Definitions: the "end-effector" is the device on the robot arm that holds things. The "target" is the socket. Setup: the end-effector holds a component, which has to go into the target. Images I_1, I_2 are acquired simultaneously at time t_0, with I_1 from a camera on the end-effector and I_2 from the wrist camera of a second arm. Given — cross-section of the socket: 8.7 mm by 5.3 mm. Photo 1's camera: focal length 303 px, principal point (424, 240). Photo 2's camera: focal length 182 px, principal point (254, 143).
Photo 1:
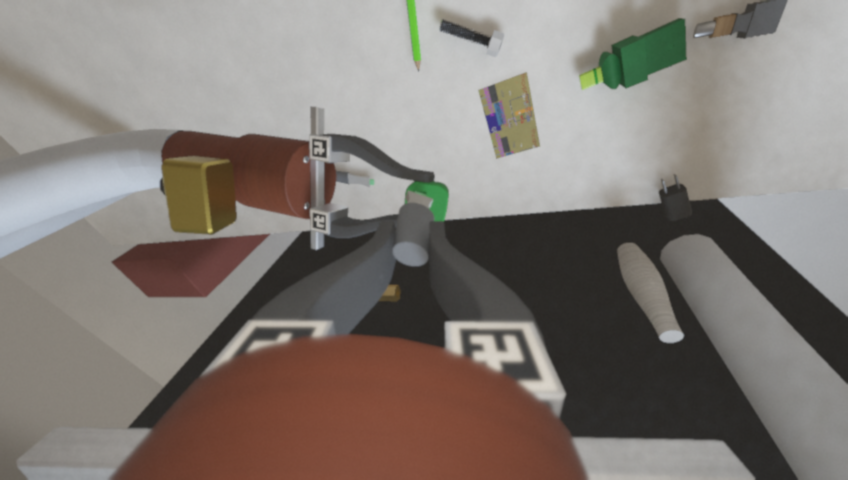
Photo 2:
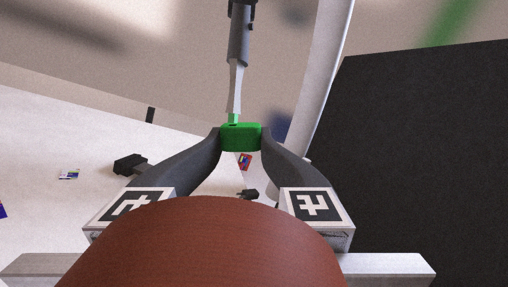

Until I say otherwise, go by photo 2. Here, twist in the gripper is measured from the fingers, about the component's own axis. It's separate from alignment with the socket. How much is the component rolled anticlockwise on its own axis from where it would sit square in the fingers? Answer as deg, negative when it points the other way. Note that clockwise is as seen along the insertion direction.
-20
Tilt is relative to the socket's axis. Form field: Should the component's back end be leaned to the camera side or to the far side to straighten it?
The back end should be leaned 5° to the camera side.
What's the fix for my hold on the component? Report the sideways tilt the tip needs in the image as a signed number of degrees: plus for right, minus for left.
6°
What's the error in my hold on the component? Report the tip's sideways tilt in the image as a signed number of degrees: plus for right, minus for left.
-6°
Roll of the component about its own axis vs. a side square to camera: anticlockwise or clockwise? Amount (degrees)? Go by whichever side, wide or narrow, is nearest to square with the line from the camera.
Can't tell exactly from this view: somewhere between 43 deg clockwise and 2 deg clockwise. A closer look or another angle would help.
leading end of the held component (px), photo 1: (419, 195)
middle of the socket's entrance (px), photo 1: (419, 195)
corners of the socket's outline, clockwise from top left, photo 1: (413, 190), (426, 191), (425, 200), (412, 198)
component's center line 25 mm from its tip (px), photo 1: (417, 207)
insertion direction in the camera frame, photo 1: [0.12, -0.30, 0.95]
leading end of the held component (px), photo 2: (232, 122)
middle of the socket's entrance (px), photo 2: (232, 125)
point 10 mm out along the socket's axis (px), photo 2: (232, 109)
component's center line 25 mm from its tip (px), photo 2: (235, 84)
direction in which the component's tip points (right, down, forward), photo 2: [-0.09, 0.99, 0.12]
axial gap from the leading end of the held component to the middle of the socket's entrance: 1.5 mm
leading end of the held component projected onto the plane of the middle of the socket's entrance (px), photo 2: (232, 125)
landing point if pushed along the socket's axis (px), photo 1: (419, 195)
